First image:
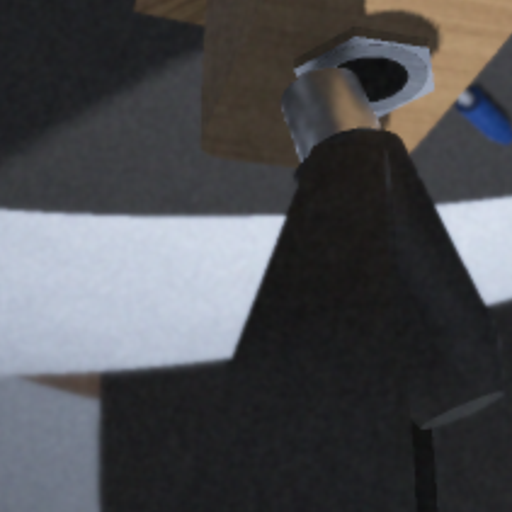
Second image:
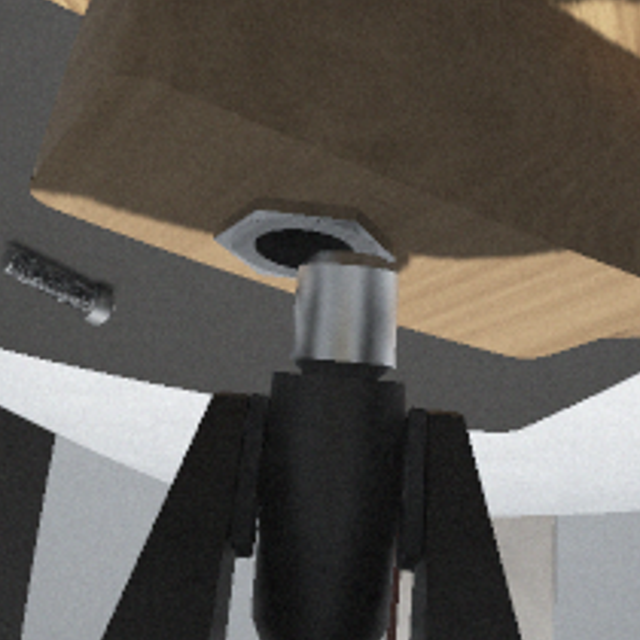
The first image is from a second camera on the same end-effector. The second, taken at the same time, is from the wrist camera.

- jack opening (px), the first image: (366, 80)
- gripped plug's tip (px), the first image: (316, 85)
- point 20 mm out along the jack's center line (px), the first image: (382, 200)
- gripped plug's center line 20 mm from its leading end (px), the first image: (366, 202)
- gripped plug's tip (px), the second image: (350, 257)
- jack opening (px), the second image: (304, 250)
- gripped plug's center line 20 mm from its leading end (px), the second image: (336, 429)
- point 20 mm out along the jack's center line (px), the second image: (286, 406)
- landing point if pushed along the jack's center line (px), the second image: (353, 232)
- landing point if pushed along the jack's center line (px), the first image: (315, 67)

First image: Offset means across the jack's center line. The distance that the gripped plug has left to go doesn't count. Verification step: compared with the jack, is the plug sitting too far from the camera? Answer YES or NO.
NO

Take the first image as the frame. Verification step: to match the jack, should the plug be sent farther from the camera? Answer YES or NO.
YES

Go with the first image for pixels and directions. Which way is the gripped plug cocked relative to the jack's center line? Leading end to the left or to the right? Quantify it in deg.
left, 15 degrees

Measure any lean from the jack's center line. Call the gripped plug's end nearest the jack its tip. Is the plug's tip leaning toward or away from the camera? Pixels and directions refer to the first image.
It's leaning away from the camera.

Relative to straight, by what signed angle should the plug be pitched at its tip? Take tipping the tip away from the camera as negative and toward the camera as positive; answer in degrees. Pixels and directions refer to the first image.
+2°

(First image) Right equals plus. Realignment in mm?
7.4 mm

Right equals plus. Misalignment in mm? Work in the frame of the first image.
-7.4 mm
